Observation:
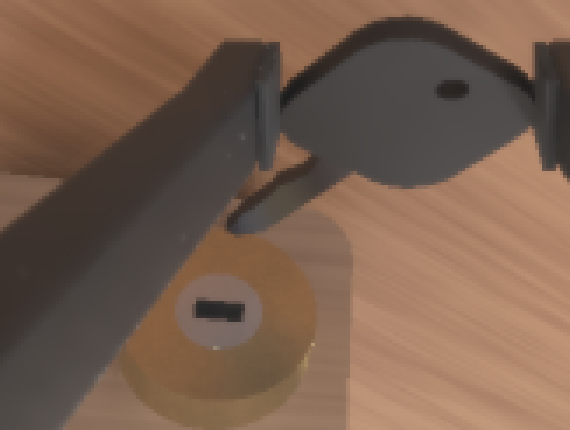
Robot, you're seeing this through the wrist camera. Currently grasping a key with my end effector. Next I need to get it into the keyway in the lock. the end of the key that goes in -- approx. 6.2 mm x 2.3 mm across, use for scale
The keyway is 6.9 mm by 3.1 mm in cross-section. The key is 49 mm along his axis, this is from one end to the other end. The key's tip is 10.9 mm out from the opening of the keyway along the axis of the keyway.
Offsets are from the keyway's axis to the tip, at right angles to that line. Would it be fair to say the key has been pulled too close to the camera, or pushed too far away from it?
pushed
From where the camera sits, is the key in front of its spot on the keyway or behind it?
behind
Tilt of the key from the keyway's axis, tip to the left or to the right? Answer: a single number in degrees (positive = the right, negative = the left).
-31.5
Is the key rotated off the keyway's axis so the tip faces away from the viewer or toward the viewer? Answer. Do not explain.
away
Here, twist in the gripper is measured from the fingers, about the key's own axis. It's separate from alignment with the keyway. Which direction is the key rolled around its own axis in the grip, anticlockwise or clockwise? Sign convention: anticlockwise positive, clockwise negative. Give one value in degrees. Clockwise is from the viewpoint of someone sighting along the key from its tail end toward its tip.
+2.0
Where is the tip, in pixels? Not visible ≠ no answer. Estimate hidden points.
(231, 226)
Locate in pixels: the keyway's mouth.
(219, 310)
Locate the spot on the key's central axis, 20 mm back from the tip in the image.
(323, 165)
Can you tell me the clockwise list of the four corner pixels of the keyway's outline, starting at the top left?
(195, 298), (244, 303), (242, 322), (193, 317)
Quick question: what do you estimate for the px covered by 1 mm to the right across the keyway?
7.2
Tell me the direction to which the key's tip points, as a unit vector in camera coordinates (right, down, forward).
[-0.67, 0.46, 0.58]
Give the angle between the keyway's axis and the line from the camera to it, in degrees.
31.3
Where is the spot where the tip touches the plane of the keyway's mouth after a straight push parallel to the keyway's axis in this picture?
(225, 269)
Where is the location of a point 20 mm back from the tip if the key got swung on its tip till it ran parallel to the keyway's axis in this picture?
(244, 135)
